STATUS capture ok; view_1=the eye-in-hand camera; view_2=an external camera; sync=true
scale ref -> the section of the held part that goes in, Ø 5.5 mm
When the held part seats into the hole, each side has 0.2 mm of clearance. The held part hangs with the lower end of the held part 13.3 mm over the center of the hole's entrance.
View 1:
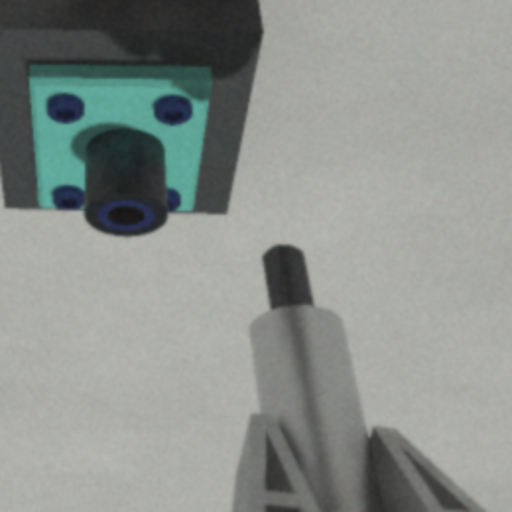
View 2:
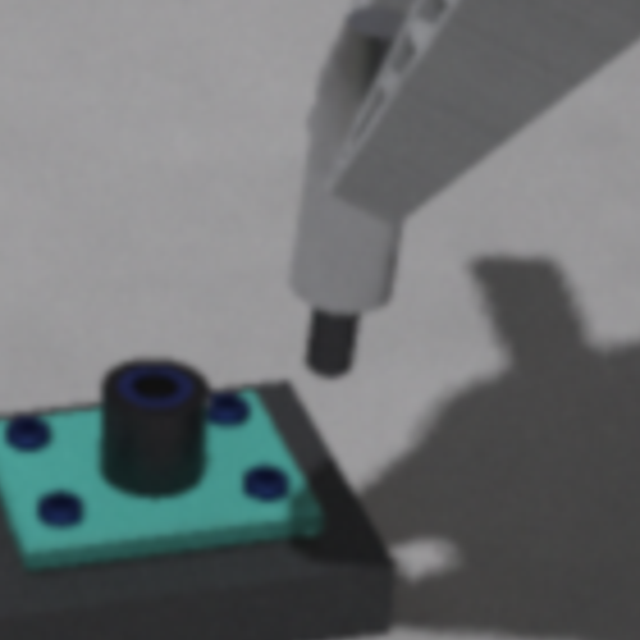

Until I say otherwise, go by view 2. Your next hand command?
Swing the held part's tail end 3° left, pivoting on its tip. Shift the held part 20 mm left and 15 mm away from the camera. Then guide it straight in.
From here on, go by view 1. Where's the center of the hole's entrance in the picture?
[125, 215]
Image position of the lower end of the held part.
[282, 251]
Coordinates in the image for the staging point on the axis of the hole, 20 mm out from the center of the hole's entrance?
[127, 339]
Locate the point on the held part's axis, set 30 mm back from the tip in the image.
[324, 489]
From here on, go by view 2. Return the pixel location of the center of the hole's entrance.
[155, 386]
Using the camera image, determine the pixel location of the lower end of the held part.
[327, 369]
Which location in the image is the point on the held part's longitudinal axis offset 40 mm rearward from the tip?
[376, 53]
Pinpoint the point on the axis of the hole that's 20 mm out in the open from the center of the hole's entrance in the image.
[162, 243]
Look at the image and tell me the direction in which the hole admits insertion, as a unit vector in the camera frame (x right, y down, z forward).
[0.00, 0.84, 0.54]
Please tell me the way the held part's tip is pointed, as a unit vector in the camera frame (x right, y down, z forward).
[-0.06, 0.84, 0.54]
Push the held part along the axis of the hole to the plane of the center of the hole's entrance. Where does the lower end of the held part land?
[319, 465]
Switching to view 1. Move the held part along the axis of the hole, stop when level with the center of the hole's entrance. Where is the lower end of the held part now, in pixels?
[270, 168]
